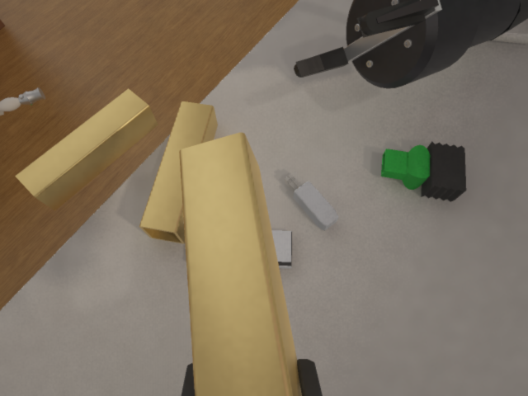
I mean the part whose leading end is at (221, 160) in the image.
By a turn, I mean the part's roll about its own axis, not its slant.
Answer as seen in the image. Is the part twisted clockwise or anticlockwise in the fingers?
Anticlockwise
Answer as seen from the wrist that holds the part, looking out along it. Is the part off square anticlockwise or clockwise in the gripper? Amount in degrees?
15° anticlockwise
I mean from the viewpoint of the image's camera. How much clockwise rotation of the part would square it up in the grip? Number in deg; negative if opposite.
15
